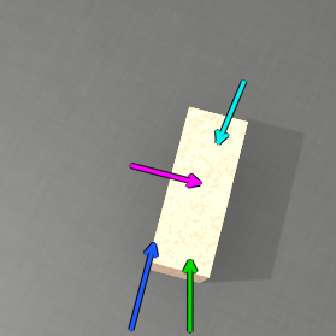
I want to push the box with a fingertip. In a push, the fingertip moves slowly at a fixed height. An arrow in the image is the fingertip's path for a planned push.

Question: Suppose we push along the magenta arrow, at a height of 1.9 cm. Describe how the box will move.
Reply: It slides, and turns clockwise by about 30° (seen from above).

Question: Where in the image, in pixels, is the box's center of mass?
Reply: (194, 198)

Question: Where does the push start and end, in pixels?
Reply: From (131, 165) to (198, 183)
